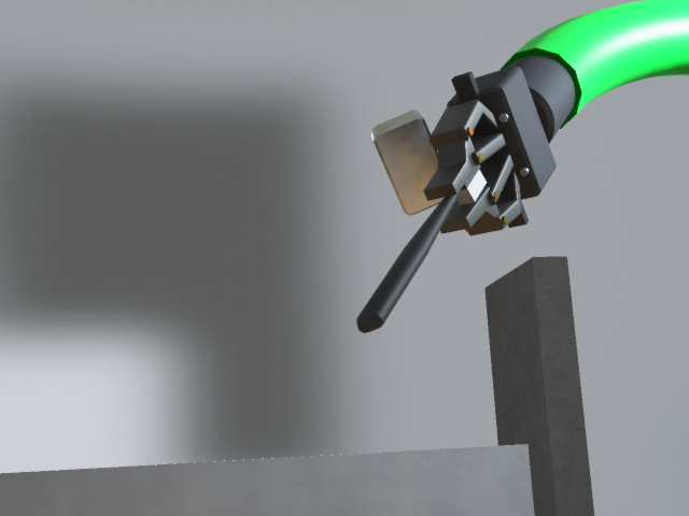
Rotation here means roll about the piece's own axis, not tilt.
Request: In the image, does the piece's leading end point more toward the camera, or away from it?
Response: Toward

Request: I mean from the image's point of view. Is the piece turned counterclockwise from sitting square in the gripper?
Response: Yes
